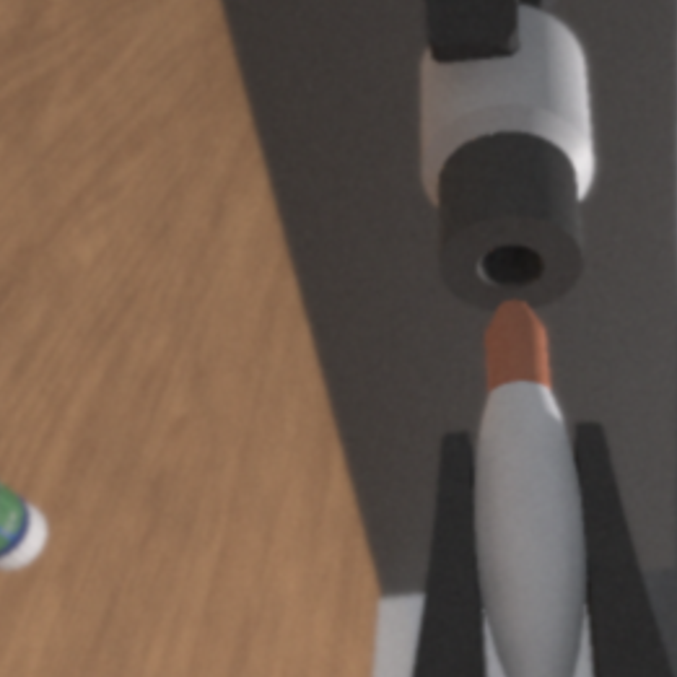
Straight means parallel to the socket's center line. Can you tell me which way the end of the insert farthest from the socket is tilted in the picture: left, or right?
Right

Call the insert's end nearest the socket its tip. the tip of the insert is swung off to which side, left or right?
left

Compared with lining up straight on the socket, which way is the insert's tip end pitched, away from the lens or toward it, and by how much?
Toward the lens, 3°
